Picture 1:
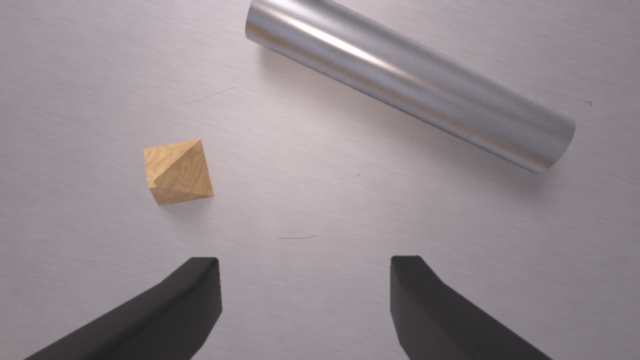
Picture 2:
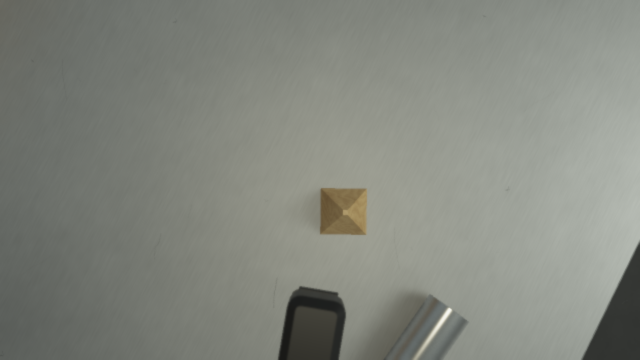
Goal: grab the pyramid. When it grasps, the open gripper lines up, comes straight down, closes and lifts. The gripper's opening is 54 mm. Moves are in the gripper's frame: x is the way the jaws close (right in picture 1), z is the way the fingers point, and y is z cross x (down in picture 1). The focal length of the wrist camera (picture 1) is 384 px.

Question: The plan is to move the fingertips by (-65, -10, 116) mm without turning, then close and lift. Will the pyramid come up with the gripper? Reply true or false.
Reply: false

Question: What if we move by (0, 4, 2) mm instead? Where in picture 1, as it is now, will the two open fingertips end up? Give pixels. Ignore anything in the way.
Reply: (222, 294) and (389, 294)

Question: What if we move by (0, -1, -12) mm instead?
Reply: (208, 302) and (396, 301)

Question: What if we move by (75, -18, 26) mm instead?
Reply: (437, 208) and (585, 206)

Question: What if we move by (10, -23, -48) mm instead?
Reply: (188, 287) and (482, 285)
